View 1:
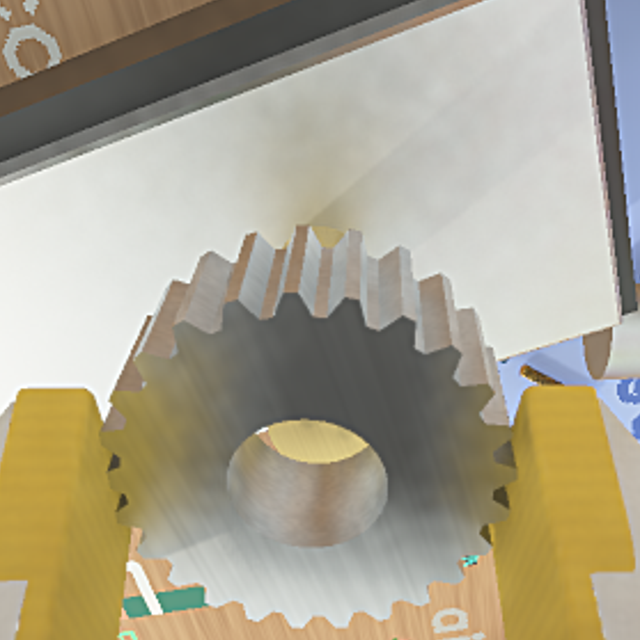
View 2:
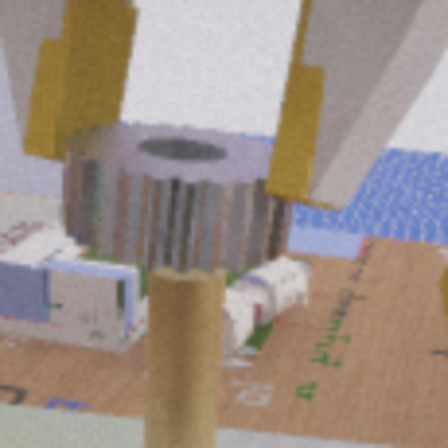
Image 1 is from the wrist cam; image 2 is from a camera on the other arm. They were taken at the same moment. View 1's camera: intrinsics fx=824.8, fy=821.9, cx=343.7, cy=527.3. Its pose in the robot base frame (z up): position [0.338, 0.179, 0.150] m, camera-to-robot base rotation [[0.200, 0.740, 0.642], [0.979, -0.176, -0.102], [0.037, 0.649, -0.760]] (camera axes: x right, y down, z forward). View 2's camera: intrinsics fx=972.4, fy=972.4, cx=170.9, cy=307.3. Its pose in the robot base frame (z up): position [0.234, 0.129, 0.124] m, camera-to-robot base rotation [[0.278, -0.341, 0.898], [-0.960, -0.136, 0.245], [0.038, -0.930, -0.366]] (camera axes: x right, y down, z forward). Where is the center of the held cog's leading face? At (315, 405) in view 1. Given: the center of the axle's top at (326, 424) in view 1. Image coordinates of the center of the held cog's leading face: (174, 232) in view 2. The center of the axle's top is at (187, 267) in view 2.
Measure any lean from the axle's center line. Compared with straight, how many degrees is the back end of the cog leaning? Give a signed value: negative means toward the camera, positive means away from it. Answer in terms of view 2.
-2°
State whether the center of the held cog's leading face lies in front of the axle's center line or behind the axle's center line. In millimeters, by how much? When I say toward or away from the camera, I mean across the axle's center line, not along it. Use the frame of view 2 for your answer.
In front, 8 mm
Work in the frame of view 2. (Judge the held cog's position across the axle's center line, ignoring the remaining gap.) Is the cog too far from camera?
No
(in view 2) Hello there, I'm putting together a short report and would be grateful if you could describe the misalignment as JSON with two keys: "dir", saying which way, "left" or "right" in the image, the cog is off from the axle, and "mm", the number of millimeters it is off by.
{"dir": "left", "mm": 3}
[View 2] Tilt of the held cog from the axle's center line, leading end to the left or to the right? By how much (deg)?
Left, 3°
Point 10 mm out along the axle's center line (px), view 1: (328, 475)
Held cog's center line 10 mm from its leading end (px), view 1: (309, 462)
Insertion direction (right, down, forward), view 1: [-0.04, -0.65, 0.76]
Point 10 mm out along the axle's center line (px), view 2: (190, 212)
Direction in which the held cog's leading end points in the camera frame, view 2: [-0.10, 0.91, 0.39]
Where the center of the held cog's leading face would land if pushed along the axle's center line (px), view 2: (172, 282)
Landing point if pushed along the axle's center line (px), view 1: (314, 363)
